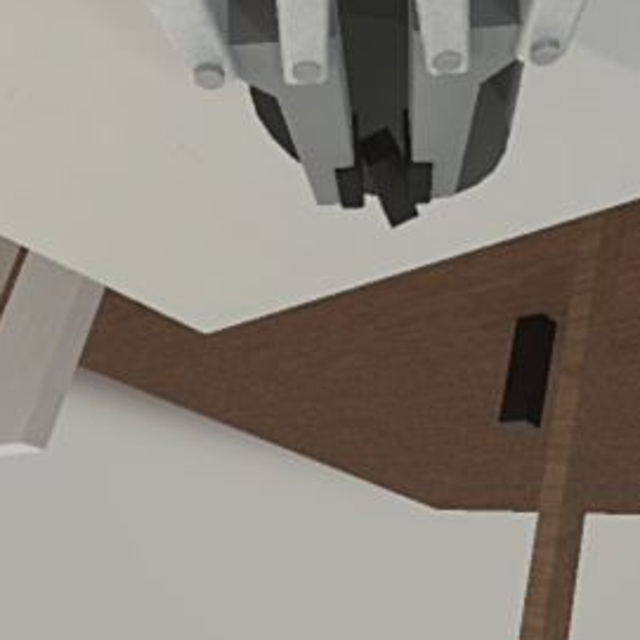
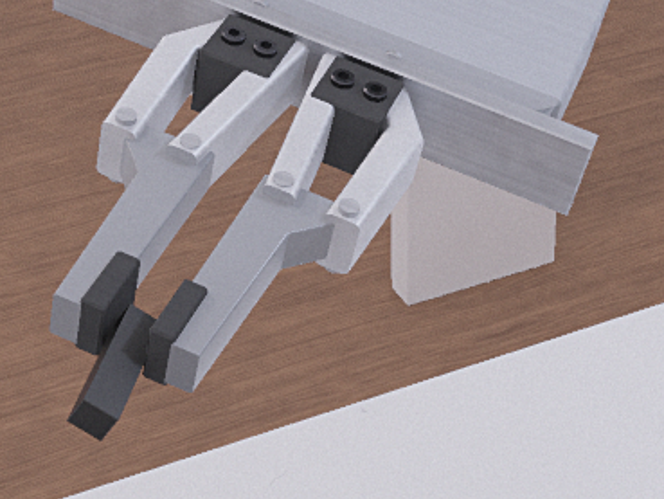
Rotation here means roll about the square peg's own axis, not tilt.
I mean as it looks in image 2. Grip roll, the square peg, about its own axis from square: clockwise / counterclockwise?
clockwise
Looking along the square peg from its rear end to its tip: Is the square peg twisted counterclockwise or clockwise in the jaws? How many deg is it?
20° counterclockwise
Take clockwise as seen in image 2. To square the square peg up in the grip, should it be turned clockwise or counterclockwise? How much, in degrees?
20° counterclockwise
